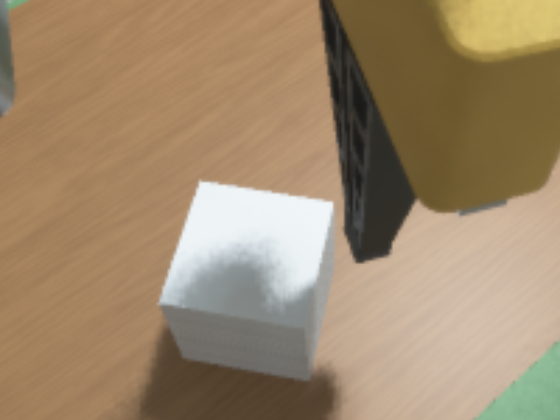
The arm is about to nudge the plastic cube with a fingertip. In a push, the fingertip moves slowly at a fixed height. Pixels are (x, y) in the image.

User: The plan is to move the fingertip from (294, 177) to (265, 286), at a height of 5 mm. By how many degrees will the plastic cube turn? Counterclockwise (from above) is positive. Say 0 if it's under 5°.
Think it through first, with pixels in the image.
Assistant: In the image, it goes mostly down.
The center of mass is at (255, 283). Projected to the push's height, it's at (260, 305).
The push's line passes through the center of mass.
Pushing down, through the center of mass, slides it with almost no turn.
Answer: 0
